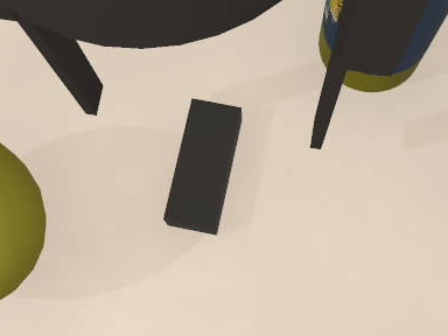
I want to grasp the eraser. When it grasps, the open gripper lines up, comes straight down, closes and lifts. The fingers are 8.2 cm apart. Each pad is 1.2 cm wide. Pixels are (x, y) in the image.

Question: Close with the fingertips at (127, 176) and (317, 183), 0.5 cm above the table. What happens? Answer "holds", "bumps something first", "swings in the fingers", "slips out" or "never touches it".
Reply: holds
